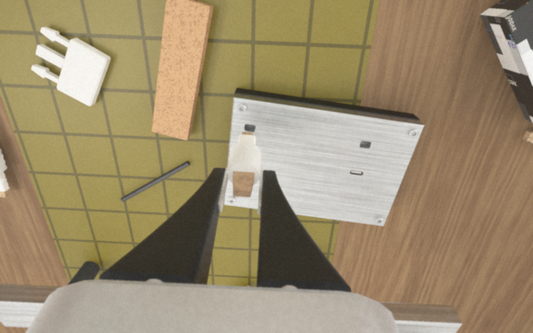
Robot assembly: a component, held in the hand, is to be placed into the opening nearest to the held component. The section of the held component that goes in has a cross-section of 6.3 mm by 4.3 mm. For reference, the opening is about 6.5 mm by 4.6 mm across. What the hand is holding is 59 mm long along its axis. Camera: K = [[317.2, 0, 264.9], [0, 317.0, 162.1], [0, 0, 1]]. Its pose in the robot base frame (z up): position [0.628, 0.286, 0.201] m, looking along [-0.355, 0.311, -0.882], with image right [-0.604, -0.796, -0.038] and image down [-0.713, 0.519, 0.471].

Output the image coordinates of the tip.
(247, 135)
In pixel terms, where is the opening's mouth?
(249, 128)
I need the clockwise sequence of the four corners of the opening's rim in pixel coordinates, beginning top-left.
(244, 124), (255, 125), (254, 132), (244, 131)
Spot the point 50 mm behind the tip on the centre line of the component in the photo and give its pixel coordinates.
(243, 182)
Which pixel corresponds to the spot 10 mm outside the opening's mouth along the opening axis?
(248, 134)
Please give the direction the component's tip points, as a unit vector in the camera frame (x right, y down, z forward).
[-0.01, -0.48, 0.88]
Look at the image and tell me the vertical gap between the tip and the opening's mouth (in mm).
14.4 mm
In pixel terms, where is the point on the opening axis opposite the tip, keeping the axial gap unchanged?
(247, 137)
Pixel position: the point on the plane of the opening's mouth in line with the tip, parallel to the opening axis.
(249, 125)
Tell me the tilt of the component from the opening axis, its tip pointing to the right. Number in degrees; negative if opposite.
-3
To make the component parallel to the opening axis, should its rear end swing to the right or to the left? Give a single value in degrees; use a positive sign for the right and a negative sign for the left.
-3
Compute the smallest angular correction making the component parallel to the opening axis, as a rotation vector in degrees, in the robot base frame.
[-2, 2, 0]
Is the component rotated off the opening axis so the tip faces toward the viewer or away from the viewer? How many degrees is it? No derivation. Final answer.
0°
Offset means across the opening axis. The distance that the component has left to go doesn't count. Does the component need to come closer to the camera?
No.
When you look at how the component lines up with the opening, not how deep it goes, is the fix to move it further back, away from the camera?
Yes
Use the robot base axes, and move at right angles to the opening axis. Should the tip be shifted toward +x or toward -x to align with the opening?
-x
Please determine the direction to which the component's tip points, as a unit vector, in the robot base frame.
[0.04, 0.03, -1.00]
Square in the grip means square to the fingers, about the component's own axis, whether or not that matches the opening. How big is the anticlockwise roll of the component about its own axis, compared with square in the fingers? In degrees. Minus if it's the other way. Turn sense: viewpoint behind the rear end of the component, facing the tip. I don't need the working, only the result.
-2
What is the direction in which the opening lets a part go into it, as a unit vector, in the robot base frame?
[0.00, 0.00, -1.00]
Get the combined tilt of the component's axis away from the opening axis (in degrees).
3°
